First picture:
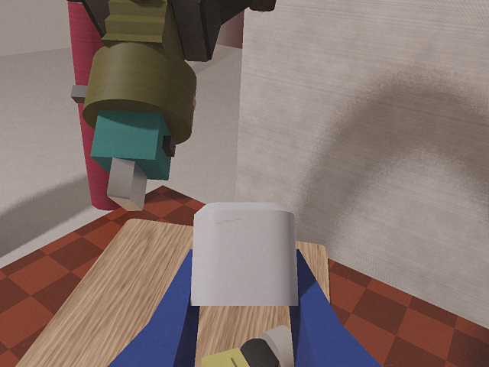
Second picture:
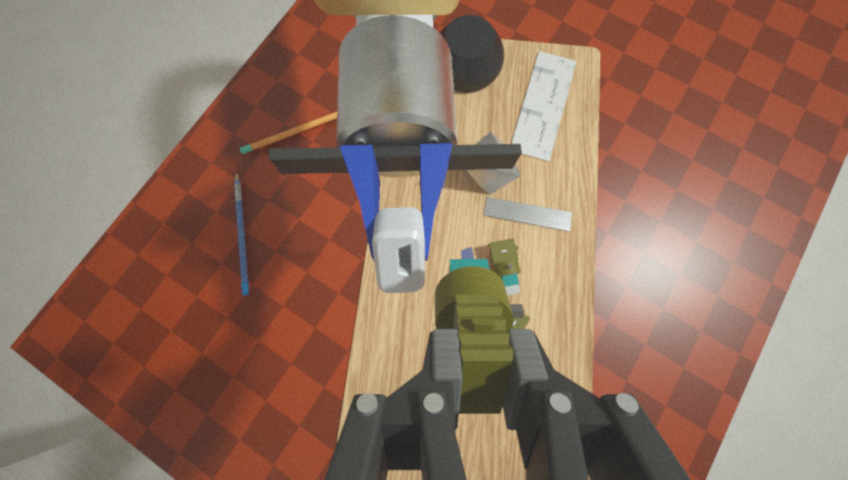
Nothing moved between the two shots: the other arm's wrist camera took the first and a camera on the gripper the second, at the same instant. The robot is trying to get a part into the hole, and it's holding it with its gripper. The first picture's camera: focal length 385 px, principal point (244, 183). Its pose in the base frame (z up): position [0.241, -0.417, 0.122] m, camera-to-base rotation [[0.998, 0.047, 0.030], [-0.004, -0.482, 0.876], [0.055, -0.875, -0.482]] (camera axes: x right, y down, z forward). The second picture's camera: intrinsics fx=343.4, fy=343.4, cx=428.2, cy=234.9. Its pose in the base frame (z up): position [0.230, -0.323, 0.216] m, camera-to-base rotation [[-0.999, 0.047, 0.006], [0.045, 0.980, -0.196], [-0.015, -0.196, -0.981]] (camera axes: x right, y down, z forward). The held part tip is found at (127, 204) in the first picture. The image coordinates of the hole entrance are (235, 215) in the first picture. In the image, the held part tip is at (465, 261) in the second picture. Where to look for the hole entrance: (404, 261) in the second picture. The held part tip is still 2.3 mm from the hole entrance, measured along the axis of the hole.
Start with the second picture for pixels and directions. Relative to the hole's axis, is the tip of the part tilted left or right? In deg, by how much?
right, 3 deg

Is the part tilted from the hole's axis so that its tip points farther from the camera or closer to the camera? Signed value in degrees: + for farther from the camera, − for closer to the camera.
1
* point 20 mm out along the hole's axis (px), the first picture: (235, 137)
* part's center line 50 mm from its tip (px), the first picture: (153, 26)
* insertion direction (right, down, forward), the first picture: [0.00, 0.95, -0.30]
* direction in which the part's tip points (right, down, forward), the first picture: [-0.06, 0.96, -0.28]
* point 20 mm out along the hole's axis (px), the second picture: (404, 295)
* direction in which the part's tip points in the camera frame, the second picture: [0.00, -0.56, 0.83]
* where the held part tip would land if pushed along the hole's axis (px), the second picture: (464, 257)
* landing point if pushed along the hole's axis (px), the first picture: (126, 214)
